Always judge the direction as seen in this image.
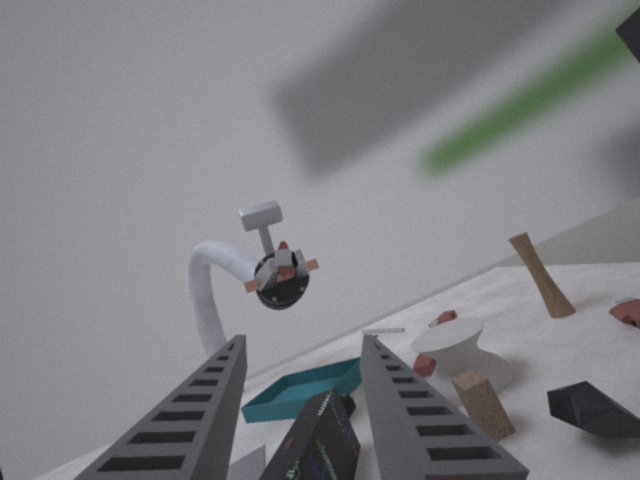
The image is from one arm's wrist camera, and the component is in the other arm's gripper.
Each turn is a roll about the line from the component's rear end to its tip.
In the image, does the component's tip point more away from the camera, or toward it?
toward
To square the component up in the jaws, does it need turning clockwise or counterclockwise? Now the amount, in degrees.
17° counterclockwise
